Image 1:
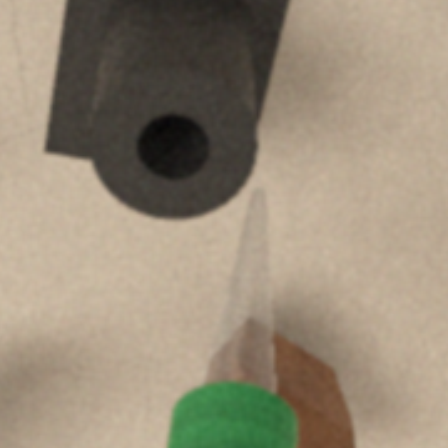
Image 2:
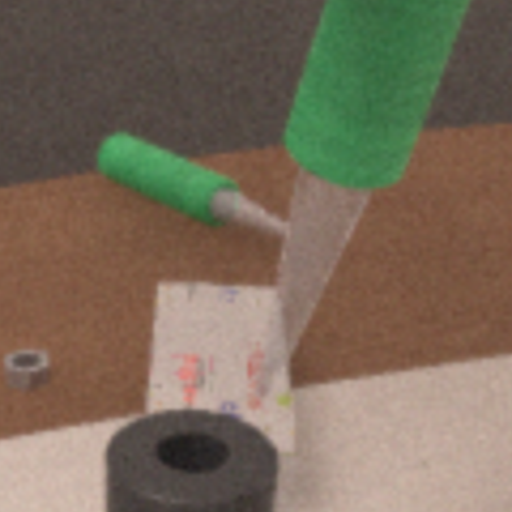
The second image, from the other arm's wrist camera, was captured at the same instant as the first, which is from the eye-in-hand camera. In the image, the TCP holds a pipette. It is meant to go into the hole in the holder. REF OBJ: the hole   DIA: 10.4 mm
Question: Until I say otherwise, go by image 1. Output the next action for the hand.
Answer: Swing the pipette's rear end 7° right and 14° to the near side, pivoting on its tip. Move the pipette 12.0 mm left and 5.1 mm to the near side. Then slide it straight in.

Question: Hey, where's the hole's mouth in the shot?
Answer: (173, 147)

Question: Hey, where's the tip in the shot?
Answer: (259, 192)

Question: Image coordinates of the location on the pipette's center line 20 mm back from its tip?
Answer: (248, 295)

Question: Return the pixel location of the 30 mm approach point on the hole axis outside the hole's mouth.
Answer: (169, 257)

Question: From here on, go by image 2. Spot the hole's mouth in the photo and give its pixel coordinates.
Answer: (192, 452)

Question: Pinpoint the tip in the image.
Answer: (262, 393)

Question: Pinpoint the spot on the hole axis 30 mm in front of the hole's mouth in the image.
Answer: (203, 252)

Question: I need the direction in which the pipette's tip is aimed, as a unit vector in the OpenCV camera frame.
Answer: [-0.26, 0.64, 0.73]

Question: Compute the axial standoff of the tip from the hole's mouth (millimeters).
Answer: 4.8 mm

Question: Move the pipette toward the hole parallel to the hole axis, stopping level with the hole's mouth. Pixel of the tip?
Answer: (260, 422)

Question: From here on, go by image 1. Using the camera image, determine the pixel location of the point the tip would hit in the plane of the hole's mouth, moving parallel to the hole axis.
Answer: (258, 177)

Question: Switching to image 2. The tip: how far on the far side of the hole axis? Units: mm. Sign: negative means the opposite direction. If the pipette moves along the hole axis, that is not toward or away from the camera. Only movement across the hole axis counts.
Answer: +9.2
